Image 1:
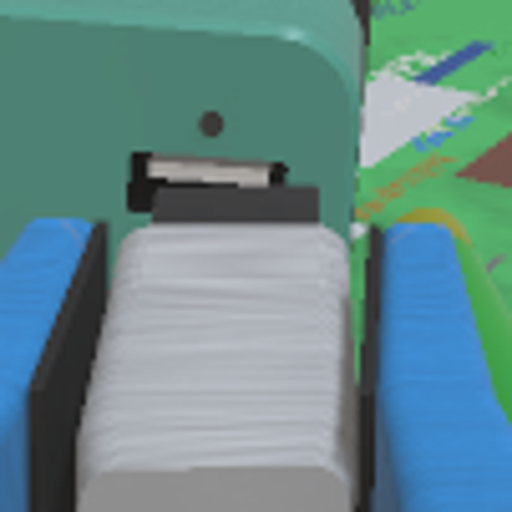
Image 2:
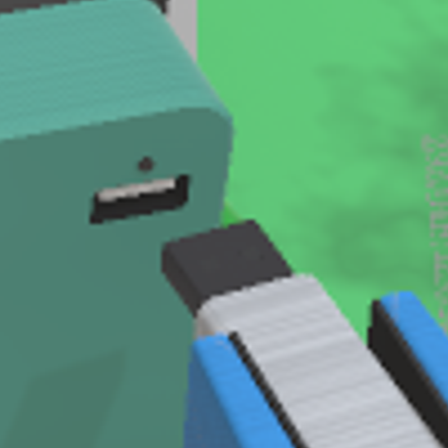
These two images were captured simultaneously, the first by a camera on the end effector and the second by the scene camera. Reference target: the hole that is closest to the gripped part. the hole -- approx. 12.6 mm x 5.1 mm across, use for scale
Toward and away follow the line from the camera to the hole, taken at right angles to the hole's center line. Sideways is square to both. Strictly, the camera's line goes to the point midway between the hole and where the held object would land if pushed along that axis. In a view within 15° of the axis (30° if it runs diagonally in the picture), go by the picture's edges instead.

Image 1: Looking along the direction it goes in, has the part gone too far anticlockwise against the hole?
Yes
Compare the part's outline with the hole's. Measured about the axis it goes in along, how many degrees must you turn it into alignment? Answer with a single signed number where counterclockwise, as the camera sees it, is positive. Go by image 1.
-4 degrees
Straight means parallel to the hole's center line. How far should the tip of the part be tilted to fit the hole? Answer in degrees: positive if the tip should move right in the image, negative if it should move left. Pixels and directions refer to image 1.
+2°
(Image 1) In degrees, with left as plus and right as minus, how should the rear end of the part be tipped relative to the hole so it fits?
+2°
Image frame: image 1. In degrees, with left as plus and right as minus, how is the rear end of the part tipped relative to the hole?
-2°
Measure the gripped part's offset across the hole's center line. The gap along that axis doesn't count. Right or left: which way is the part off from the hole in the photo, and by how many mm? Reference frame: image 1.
Right, 2.7 mm
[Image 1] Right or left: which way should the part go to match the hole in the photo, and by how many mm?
Left, 2.7 mm
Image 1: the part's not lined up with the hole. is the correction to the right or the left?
to the left
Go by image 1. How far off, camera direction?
2.6 mm too close to the camera.
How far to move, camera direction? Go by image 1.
2.6 mm away from the camera.
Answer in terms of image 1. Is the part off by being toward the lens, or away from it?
Toward the lens, 2.6 mm.
